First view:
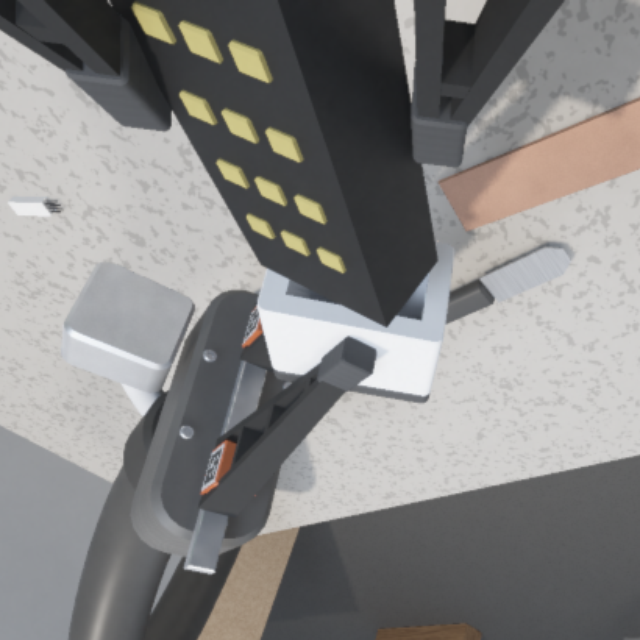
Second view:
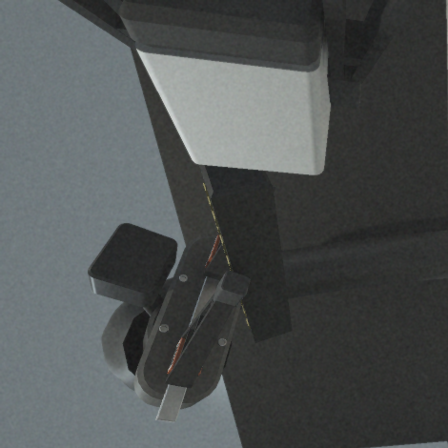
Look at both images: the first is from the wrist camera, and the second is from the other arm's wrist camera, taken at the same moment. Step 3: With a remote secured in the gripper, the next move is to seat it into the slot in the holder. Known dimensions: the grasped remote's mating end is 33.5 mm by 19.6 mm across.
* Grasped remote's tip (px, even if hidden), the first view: [350, 267]
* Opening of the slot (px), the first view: [361, 275]
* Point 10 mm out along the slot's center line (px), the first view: [362, 249]
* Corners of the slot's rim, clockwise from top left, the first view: [302, 229], [431, 257], [422, 320], [285, 294]
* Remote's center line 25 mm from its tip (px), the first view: [314, 171]
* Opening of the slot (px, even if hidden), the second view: [270, 105]
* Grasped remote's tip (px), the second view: [229, 159]
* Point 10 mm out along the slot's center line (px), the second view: [276, 132]
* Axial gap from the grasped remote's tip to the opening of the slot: 24 mm
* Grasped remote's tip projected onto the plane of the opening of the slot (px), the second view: [207, 97]
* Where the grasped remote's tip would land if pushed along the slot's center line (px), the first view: [351, 330]

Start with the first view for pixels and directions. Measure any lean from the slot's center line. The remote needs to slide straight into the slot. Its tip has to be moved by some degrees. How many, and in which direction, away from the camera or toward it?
2 degrees, away from the camera.

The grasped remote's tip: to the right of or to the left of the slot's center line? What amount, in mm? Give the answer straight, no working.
3 mm left

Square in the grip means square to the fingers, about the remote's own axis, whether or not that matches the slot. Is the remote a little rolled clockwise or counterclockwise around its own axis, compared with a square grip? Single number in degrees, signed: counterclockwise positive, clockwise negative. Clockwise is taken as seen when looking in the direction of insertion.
-29

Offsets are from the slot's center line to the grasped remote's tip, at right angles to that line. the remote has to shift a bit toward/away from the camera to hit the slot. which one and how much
away, 17 mm

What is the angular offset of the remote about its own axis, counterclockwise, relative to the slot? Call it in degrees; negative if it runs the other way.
-26

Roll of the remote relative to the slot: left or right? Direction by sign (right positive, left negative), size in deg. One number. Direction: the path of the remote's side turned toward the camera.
-26

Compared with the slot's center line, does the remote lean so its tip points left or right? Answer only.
Right

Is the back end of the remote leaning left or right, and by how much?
Left, 14°
